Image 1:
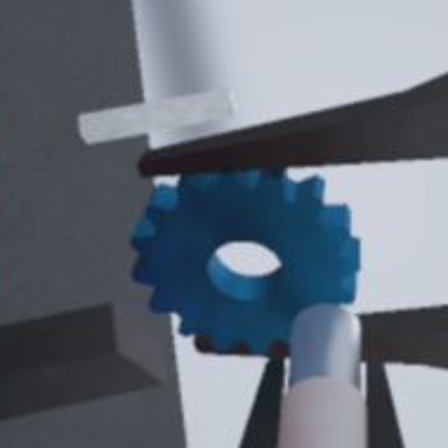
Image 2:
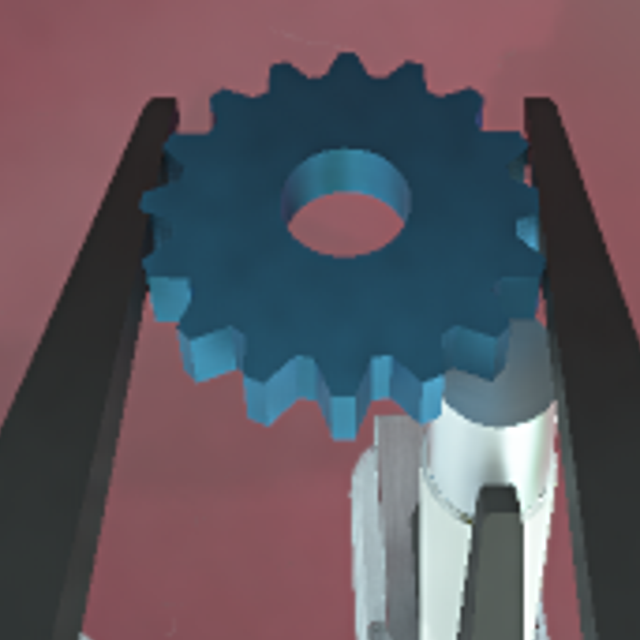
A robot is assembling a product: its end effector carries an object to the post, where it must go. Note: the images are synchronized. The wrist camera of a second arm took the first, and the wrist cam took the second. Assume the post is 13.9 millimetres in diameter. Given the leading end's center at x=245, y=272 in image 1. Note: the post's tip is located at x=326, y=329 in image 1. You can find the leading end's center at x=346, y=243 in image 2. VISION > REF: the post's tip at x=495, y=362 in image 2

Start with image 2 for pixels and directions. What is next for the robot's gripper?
Move the object 16.2 mm right and 13.7 mm closer to the camera. Then guide it straight on.

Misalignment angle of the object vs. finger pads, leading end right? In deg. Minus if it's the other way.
-1
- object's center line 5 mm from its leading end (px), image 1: x=248, y=256
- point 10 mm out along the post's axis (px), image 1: x=327, y=296
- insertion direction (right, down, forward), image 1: [0.01, 0.57, -0.82]
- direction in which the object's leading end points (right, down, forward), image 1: [-0.01, 0.55, -0.83]
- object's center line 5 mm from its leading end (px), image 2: x=345, y=216
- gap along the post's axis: 0.8 mm
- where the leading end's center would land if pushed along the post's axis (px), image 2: x=346, y=248
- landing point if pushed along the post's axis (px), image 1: x=245, y=274
